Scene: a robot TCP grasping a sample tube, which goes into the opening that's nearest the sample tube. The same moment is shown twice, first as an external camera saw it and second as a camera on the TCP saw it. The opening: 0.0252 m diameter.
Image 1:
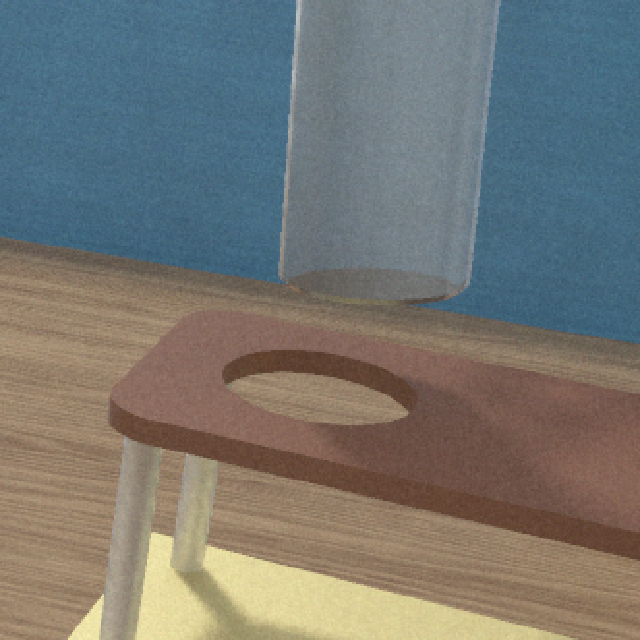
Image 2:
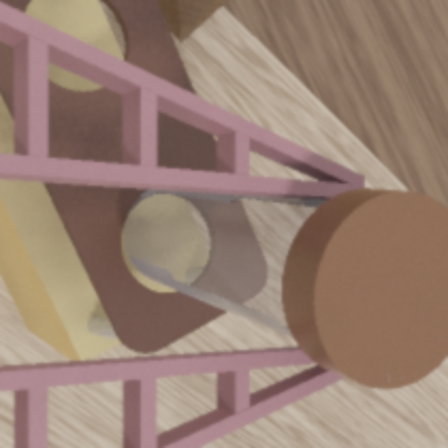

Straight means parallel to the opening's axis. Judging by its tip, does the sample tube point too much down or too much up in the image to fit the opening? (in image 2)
up

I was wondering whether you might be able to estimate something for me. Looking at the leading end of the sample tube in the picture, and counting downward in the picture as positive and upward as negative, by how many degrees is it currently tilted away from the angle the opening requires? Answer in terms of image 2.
-8°

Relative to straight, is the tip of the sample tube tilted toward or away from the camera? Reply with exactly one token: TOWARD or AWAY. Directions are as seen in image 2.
AWAY

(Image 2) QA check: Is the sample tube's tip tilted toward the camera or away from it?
The tip is tilted 2° away from the camera.

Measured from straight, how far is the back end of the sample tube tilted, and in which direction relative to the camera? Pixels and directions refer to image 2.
2°, toward the camera

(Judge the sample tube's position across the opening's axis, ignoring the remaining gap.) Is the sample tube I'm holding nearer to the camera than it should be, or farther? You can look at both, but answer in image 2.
It's nearer than it should be.

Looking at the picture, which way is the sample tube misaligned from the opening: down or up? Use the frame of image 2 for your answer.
Up

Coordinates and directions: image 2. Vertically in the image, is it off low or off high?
High

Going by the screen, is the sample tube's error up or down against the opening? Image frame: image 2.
The error is up on the screen.
